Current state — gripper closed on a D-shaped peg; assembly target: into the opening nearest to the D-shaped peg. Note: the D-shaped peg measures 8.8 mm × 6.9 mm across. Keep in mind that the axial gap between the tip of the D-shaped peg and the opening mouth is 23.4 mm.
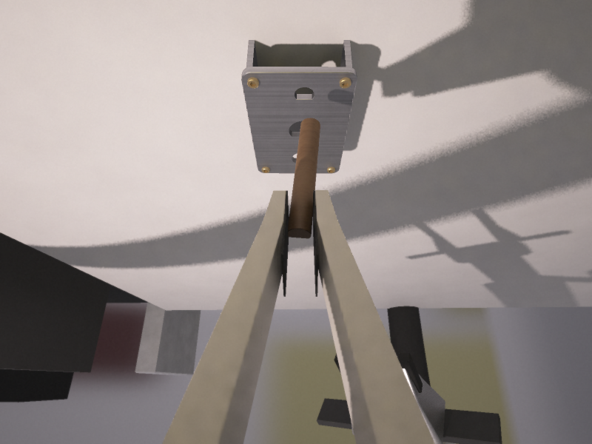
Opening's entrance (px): x=304, y=95
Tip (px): x=310, y=125
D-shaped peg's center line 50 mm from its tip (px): x=300, y=220
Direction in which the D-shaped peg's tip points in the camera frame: [0.10, -0.85, 0.52]
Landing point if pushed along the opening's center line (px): x=309, y=85
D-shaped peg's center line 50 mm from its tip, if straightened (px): x=312, y=227
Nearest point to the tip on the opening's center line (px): x=304, y=133
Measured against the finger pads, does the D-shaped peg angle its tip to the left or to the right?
Right
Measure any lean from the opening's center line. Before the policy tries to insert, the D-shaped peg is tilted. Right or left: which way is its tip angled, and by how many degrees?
Right, 5 degrees
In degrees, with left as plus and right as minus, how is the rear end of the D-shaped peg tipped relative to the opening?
+5°
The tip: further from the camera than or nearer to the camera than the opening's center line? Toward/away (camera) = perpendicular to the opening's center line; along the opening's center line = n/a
Nearer
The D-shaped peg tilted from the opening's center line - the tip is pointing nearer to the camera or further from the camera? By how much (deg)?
Further, 7 deg
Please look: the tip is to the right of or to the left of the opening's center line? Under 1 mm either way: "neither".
Right
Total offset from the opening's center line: 6.4 mm
